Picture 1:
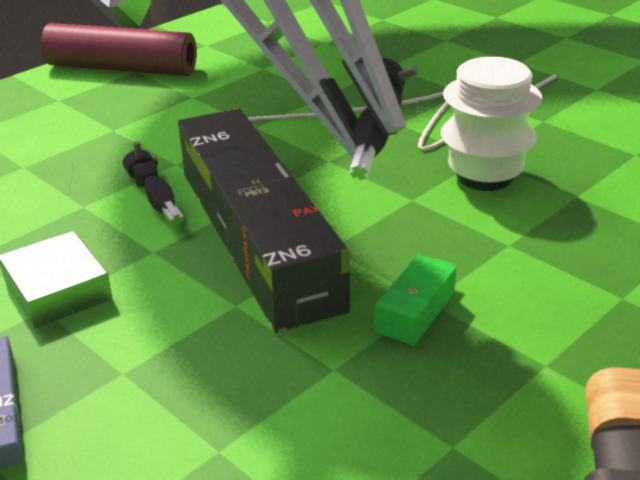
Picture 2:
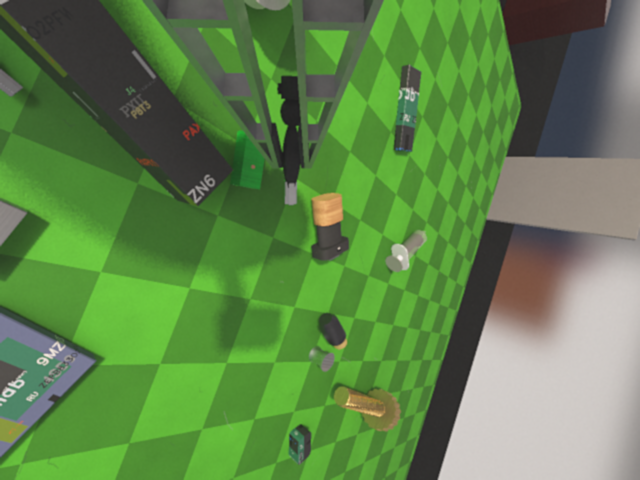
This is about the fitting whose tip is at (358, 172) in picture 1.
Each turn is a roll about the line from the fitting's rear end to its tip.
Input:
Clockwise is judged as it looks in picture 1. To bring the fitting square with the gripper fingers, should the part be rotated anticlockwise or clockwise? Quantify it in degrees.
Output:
16° anticlockwise
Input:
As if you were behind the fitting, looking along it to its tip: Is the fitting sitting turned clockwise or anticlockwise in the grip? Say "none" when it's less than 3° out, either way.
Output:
Anticlockwise
